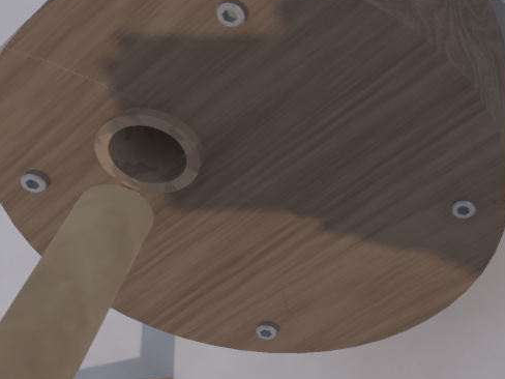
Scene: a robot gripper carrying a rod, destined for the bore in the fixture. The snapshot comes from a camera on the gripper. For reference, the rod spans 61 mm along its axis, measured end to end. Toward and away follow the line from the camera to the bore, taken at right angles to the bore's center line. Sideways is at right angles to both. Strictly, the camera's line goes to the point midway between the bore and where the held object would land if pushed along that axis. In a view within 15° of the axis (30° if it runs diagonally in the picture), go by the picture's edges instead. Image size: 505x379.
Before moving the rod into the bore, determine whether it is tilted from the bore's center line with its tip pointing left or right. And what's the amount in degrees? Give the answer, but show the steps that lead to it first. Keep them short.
Tip at [120, 204]
20 mm back along its center line: [53, 322]
If it were straight, that would be at [51, 322]
The difference has a component of 1.0 px right
At about 8.54 px/mm, that's 1.0 / 8.54 = 0.1 mm
Its back end leans asin(0.1 / 20) = 0° that way
So: 0°

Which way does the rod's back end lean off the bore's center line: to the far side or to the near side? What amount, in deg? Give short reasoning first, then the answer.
If it were straight, the rod would be seen about 51° from end-on
It's seen about 50° from end-on
Its back end leans 51 - 50 = 1° to the near side, so its tip points to the far side
So: Near side, 1°
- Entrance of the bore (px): [147, 155]

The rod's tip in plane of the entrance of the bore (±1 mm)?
No
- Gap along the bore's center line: 10.6 mm
